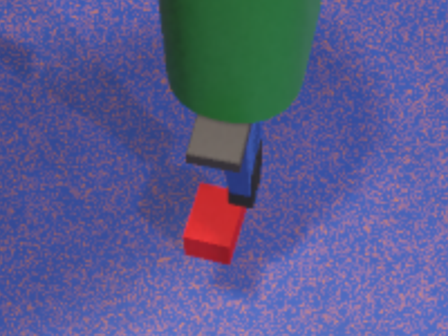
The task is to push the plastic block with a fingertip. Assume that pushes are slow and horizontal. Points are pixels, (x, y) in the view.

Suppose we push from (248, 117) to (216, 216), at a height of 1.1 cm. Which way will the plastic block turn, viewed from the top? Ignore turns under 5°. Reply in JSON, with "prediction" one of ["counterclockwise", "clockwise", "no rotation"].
{"prediction": "no rotation"}
